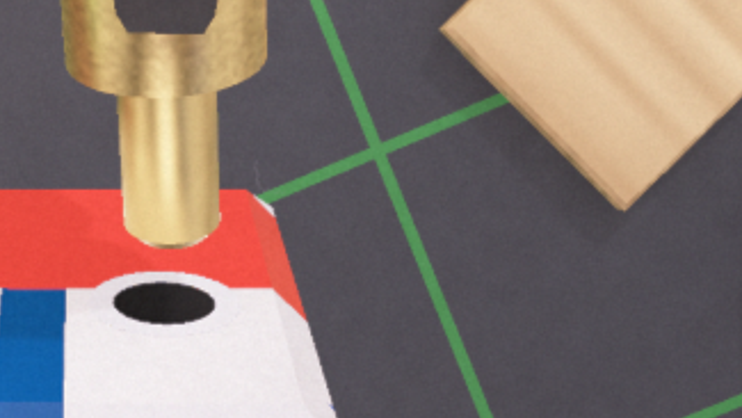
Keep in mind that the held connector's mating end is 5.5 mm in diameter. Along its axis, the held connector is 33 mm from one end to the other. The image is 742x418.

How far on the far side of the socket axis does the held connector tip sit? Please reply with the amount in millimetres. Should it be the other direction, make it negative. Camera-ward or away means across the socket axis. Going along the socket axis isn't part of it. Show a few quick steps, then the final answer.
Tip at (172, 232), socket at (164, 303)
Gap along the axis ≈ 3.9 mm
Pushed straight in, it lands at (170, 294)
Its miss has a component of 8.8 px away from the camera
Scale that way ≈ 7.19 px/mm
Offset = 8.8 / 7.19 = 1.2 mm
Final answer: 1.2

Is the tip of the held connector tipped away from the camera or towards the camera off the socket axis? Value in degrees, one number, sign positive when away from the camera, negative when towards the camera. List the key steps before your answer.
If it were straight, the held connector would be seen about 68° from end-on
It's seen about 61° from end-on
Its tail end leans 68 - 61 = 7° towards the camera, so its tip points away from the camera
Final answer: 7

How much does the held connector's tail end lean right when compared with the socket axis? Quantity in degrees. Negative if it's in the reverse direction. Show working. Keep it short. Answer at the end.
Tip at (172, 232)
10 mm back along its center line: (166, 73)
If it were straight, that would be at (177, 66)
The difference has a component of 10.6 px left
At about 18.2 px/mm, that's 10.6 / 18.2 = 0.6 mm
Its tail end leans asin(0.6 / 10) = 3° that way, so its tip points right
Final answer: -3

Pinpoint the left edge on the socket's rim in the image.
(112, 301)

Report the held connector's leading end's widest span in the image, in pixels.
66 px

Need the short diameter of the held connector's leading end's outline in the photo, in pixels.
32 px

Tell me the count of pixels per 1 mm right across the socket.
17.3
